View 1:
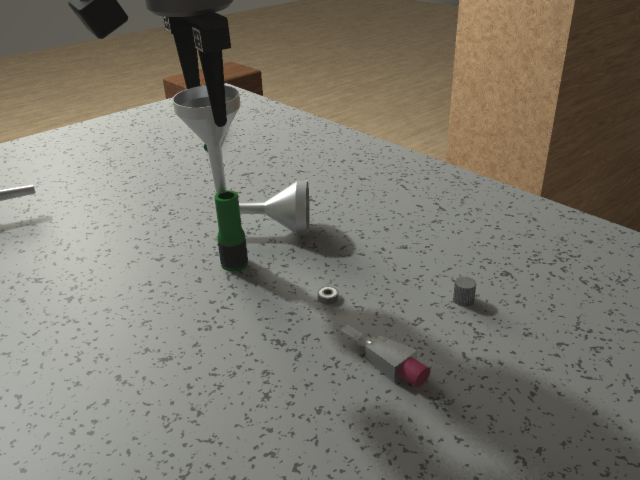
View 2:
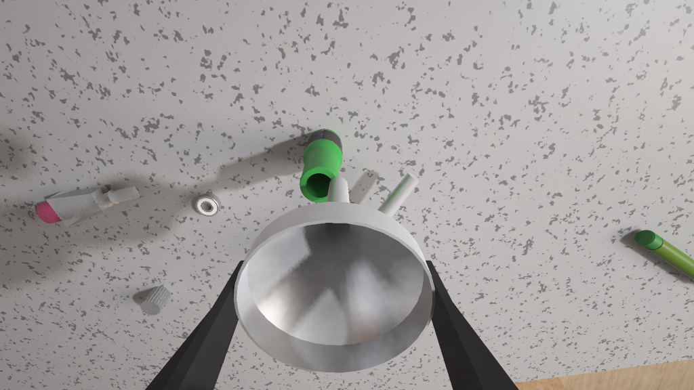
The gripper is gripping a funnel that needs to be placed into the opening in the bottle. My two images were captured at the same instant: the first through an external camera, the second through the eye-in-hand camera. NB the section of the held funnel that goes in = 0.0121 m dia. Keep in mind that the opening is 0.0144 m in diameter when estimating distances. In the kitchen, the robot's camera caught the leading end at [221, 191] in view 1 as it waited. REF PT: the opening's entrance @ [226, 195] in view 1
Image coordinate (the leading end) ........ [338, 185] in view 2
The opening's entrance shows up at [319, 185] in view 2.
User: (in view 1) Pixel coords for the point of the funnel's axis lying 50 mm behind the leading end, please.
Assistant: [212, 139]

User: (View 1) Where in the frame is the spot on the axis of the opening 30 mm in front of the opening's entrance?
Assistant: [222, 164]

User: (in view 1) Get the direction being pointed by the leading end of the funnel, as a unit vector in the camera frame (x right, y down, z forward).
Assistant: [0.05, 0.84, 0.54]

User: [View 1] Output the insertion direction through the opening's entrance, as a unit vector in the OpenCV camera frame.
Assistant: [0.03, 0.85, 0.52]

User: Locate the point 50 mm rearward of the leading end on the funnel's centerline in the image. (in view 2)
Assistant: [337, 233]

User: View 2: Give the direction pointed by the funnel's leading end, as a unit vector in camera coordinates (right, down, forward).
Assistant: [0.00, -0.42, 0.91]

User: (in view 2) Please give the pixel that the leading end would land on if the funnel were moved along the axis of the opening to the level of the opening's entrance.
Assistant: [338, 184]

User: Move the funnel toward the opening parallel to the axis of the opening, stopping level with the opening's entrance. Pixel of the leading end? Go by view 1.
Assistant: [221, 191]

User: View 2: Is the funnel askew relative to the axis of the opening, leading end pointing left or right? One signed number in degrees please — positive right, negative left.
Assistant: 0.8

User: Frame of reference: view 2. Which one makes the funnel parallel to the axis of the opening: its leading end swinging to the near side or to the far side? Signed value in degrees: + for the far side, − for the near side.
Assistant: -1.8

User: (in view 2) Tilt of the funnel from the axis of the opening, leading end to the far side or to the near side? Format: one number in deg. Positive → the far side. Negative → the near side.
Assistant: 1.8

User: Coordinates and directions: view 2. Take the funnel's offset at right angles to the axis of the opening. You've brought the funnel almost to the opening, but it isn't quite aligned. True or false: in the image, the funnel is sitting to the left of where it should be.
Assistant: False
